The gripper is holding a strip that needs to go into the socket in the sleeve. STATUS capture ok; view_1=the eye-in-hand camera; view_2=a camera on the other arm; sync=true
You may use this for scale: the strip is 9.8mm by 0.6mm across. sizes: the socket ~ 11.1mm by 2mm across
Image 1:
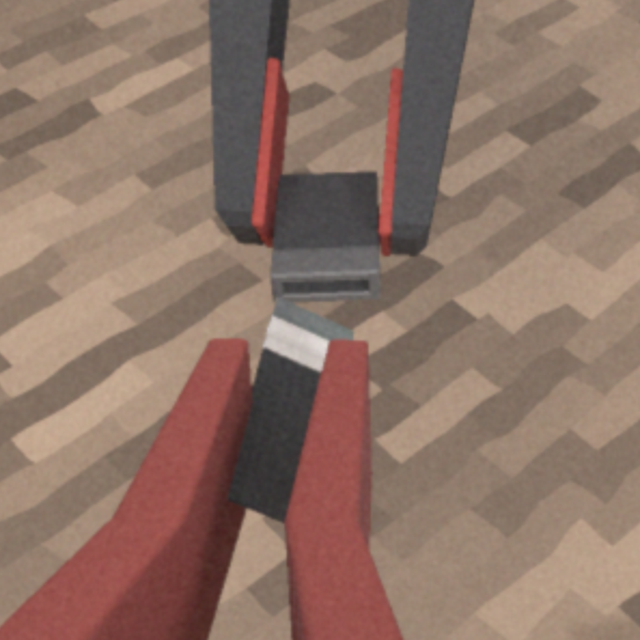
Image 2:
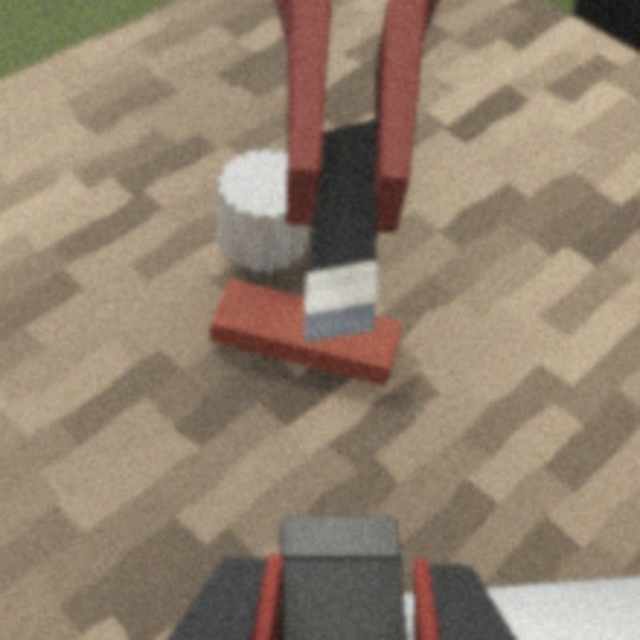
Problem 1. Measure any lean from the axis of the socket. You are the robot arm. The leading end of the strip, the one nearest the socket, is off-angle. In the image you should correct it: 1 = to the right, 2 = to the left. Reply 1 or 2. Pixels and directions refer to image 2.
1

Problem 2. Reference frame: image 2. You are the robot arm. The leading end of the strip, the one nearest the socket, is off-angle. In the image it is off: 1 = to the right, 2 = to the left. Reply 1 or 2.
2

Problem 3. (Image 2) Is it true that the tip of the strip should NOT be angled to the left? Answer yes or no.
yes

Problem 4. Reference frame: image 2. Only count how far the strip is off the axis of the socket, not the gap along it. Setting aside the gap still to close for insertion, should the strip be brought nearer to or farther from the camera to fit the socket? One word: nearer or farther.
farther

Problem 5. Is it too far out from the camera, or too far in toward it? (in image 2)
Too far in toward the camera, 11 mm.

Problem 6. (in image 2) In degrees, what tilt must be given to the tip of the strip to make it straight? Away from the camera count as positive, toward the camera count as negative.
-6°

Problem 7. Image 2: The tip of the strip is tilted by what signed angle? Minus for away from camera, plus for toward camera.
-6°

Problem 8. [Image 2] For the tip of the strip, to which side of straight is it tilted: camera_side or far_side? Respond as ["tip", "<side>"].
["tip", "far_side"]

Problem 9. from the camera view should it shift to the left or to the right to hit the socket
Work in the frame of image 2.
to the left

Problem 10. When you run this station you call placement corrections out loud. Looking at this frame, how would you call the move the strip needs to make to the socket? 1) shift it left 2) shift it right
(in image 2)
1

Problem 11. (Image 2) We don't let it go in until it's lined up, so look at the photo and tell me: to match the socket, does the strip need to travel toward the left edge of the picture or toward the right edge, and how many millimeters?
Toward the left edge, 1 mm
